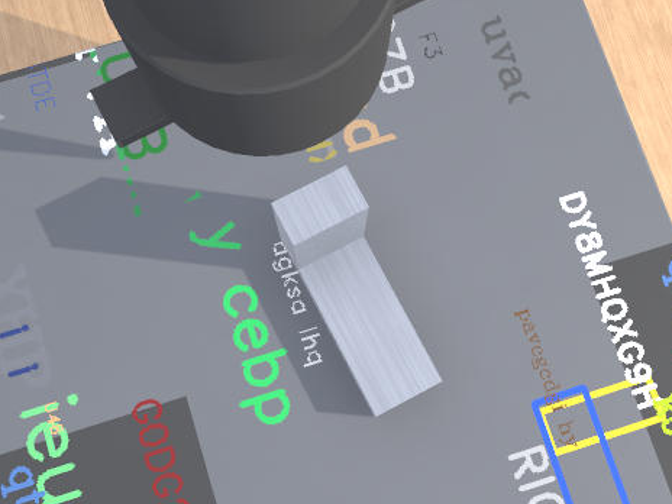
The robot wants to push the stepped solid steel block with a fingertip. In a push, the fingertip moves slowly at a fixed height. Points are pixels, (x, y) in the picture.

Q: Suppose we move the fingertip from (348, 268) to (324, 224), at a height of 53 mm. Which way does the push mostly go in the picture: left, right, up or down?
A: up

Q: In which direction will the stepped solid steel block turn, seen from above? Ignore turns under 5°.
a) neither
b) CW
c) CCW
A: a
